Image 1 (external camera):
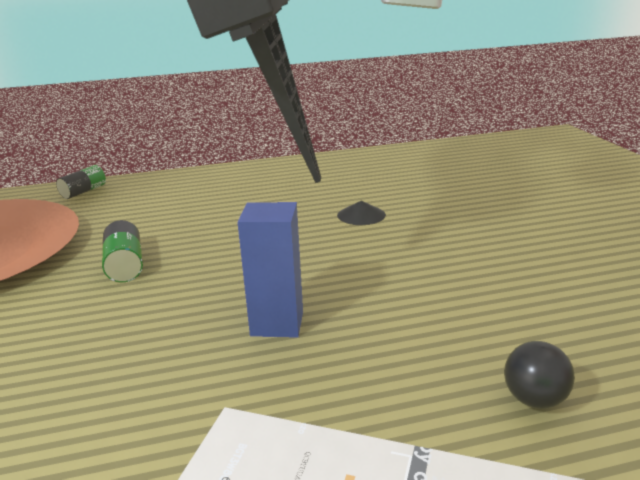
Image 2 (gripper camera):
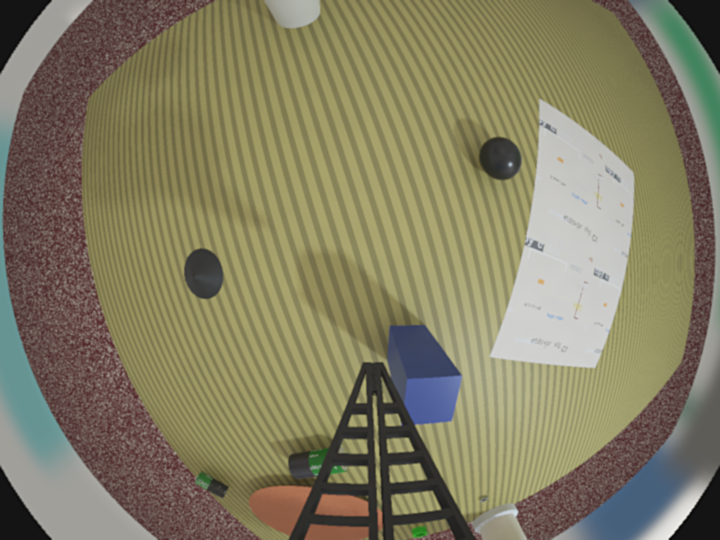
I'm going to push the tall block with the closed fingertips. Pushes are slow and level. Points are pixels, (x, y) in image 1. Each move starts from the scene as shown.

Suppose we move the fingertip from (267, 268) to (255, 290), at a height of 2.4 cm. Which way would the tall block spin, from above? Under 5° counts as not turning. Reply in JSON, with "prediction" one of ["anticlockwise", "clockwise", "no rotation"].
{"prediction": "anticlockwise"}

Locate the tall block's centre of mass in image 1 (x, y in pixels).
(272, 270)

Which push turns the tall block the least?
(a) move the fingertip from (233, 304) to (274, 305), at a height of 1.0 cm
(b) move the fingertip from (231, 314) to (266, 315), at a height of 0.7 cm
(b)
